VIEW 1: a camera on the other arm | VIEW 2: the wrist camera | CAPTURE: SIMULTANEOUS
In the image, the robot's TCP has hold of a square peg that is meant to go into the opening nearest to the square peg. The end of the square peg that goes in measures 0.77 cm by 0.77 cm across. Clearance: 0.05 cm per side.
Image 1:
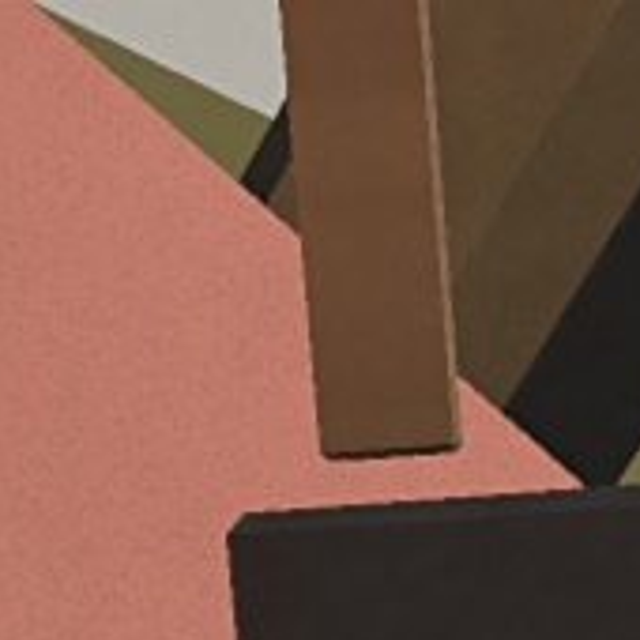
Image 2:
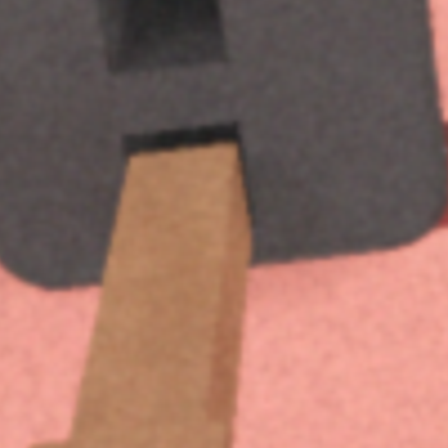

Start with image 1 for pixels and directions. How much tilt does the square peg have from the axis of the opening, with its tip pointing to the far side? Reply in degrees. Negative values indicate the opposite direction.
0
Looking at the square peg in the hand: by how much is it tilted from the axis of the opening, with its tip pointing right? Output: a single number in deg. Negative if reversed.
0
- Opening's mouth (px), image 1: (398,501)
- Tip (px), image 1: (393,457)
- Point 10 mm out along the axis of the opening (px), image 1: (383,325)
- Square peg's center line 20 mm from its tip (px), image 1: (362,97)
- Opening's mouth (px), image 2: (189,182)
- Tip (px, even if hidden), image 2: (191,195)
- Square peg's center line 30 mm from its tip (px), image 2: (162,394)
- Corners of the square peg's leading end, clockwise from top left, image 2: (138,159), (230,147), (244,232), (153,243)
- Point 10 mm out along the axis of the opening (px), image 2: (179,238)
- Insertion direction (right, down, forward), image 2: [-0.05, -0.39, 0.92]
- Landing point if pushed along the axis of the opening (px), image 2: (194,182)
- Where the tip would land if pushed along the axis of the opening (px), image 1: (397,501)
